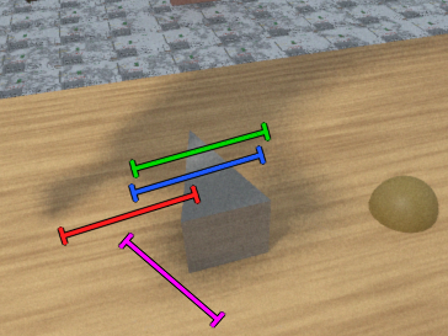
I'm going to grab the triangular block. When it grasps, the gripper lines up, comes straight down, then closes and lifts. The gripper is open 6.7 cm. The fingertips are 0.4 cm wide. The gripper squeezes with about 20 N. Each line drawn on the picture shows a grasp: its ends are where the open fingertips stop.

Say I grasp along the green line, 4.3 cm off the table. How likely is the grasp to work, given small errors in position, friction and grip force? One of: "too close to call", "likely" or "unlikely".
unlikely
